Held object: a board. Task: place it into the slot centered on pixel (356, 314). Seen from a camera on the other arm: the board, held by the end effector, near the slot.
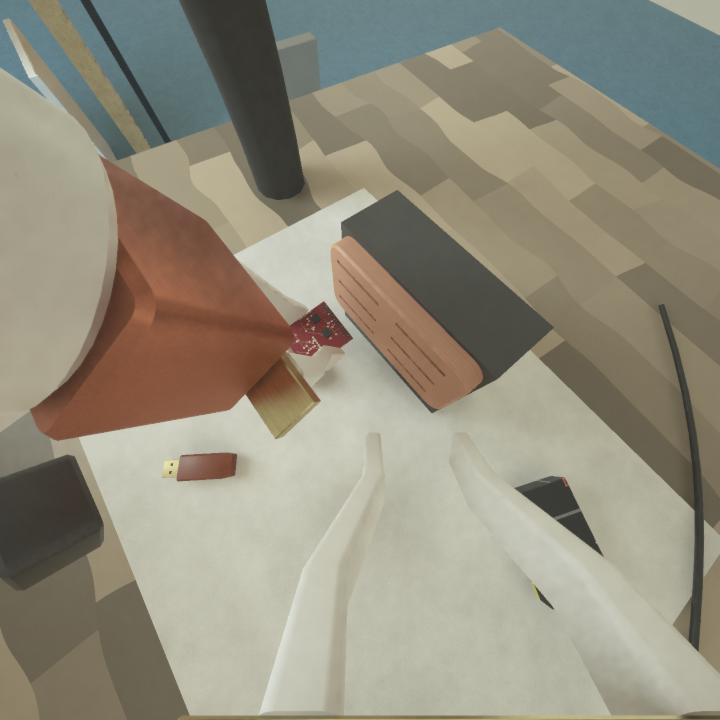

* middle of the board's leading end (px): (338, 319)
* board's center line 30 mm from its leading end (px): (304, 343)
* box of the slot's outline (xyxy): [339, 294, 373, 334]
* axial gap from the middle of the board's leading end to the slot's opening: 10.3 mm
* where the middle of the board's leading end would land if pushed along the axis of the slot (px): (349, 311)
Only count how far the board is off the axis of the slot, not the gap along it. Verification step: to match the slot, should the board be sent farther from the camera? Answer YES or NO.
NO
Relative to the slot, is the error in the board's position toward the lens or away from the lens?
Away from the lens
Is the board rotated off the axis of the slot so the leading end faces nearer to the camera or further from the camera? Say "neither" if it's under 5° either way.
nearer
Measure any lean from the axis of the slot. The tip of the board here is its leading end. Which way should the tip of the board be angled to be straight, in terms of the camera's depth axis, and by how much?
Away from the camera, 10°
